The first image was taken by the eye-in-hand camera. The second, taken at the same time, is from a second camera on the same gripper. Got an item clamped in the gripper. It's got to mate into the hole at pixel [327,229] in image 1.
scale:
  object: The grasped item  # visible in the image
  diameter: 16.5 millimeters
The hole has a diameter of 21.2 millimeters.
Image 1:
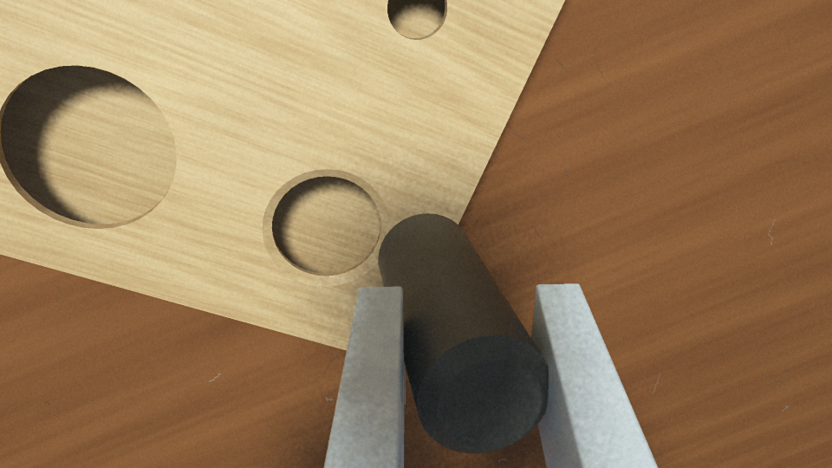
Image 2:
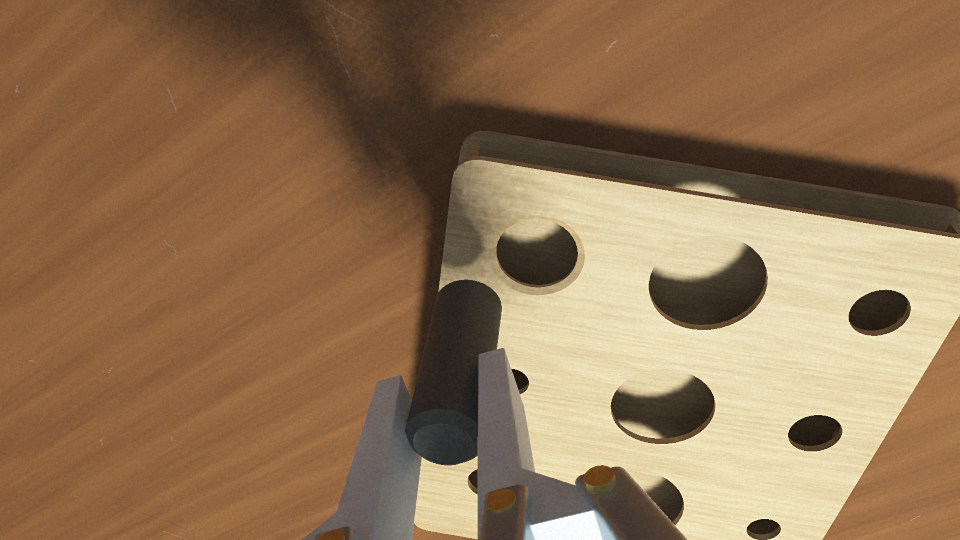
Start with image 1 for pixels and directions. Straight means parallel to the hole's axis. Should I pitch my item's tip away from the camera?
No.

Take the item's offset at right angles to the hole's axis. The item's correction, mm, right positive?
-16 mm
